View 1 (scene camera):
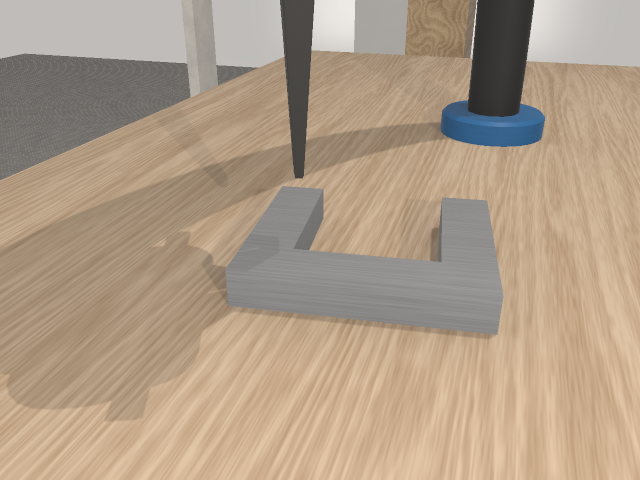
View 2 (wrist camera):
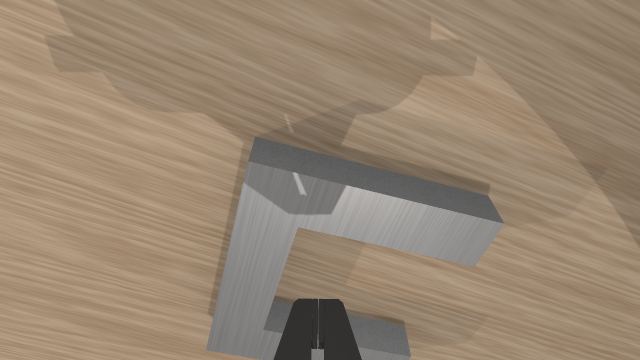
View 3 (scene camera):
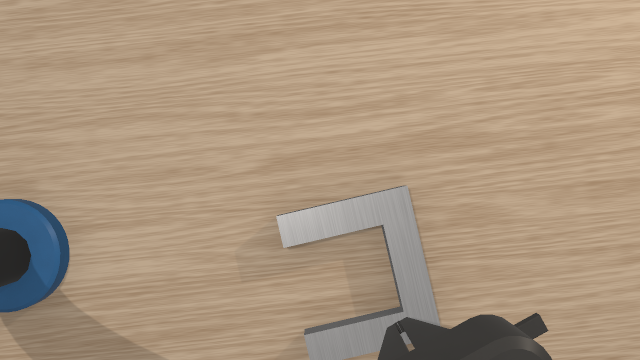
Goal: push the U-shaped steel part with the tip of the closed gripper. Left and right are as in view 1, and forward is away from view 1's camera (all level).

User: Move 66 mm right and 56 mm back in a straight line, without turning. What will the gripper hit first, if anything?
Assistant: Nothing
